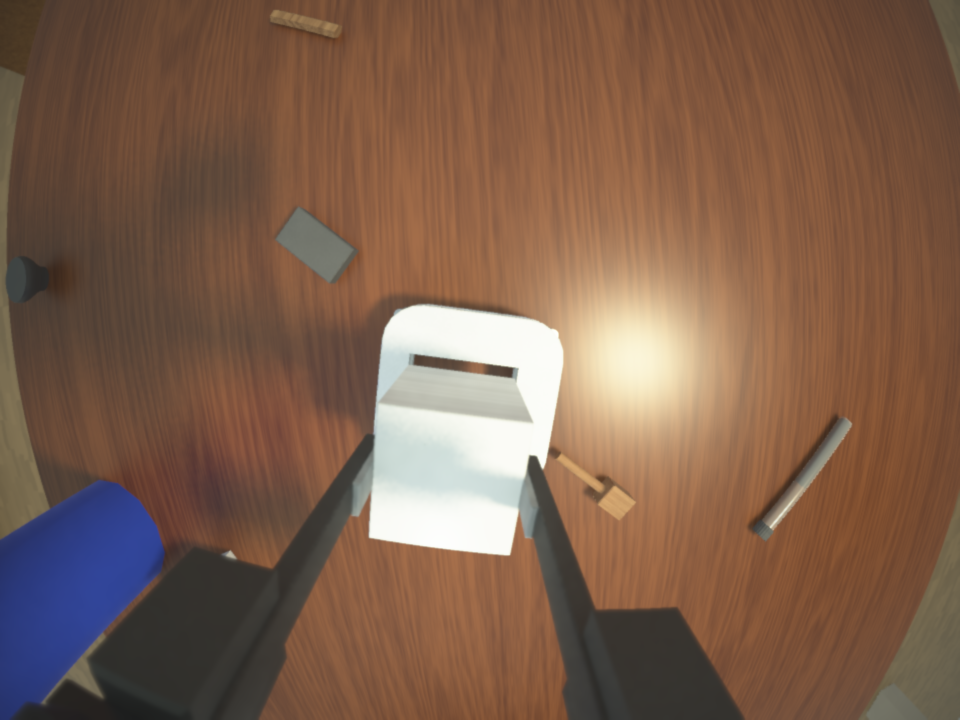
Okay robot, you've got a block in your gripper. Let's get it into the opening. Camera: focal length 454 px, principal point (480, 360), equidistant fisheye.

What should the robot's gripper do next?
It's lined up and straight, so guide it straight in.

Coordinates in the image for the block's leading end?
(454, 422)

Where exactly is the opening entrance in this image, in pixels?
(457, 413)

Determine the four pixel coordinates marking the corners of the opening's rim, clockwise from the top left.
(409, 353), (519, 367), (502, 469), (399, 456)

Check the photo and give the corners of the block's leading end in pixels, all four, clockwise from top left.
(408, 364), (514, 378), (498, 475), (398, 463)

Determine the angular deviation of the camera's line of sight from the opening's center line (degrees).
16°

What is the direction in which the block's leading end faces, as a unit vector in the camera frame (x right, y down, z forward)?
[-0.01, -0.16, 0.99]

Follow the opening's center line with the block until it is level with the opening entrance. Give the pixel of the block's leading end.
(455, 414)
